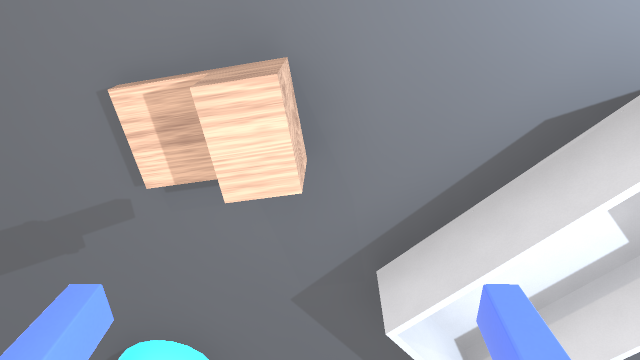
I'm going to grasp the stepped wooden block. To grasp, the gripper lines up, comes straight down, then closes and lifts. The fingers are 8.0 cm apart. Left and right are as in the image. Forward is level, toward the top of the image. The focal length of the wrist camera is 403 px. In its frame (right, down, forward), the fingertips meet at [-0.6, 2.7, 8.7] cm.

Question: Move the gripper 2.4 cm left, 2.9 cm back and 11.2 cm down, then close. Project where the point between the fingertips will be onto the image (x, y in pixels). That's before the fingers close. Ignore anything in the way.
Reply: [266, 185]

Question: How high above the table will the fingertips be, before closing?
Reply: 1.3 cm

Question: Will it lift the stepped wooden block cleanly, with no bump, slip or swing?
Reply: No.
